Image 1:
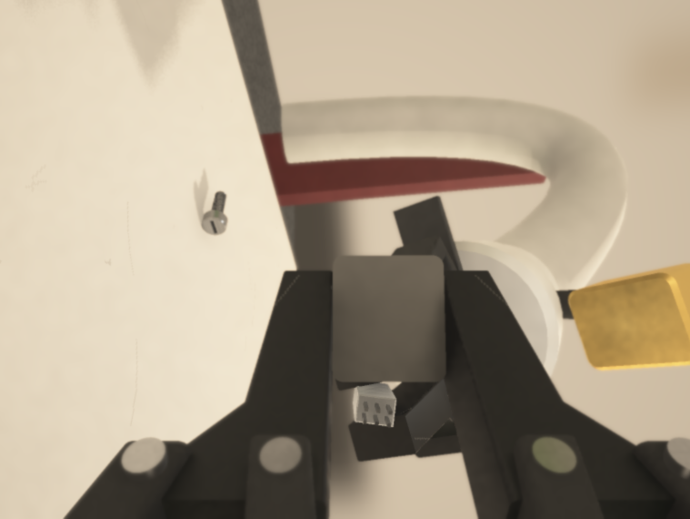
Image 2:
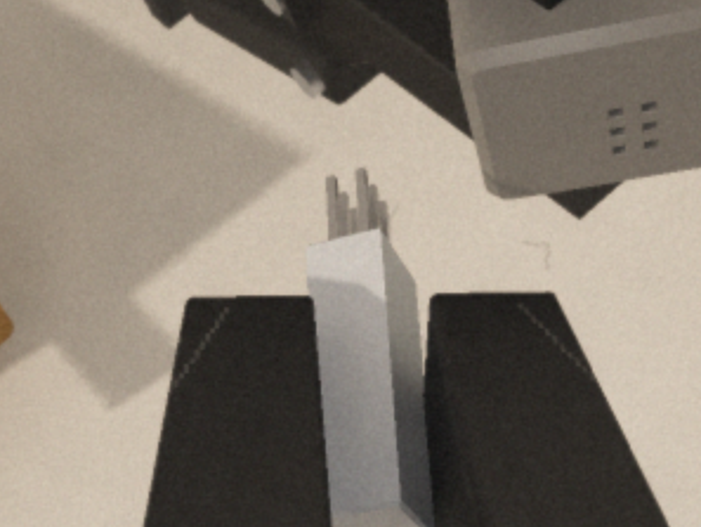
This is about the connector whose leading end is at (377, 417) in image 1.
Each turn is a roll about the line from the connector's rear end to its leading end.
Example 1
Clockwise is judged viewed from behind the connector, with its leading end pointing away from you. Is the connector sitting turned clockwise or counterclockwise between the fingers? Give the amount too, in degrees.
23.6 degrees counterclockwise
